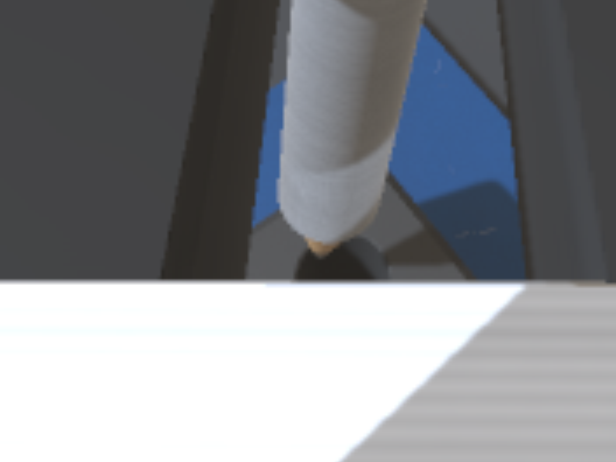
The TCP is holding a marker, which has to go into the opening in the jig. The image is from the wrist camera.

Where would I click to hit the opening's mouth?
(343, 277)

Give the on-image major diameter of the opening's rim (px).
93 px

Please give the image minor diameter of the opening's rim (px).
90 px

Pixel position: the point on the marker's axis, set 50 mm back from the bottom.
(343, 103)

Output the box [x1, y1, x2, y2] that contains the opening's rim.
[297, 232, 389, 323]

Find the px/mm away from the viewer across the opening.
6.2

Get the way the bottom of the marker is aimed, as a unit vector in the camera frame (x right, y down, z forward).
[-0.10, 0.58, 0.81]

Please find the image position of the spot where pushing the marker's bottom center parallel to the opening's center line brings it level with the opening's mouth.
(322, 277)

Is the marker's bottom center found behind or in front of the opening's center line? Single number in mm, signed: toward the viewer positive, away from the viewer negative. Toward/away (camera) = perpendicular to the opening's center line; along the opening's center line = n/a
-0.4

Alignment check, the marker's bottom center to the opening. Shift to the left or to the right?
Right

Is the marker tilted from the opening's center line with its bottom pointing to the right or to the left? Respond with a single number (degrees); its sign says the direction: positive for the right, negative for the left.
-5.2
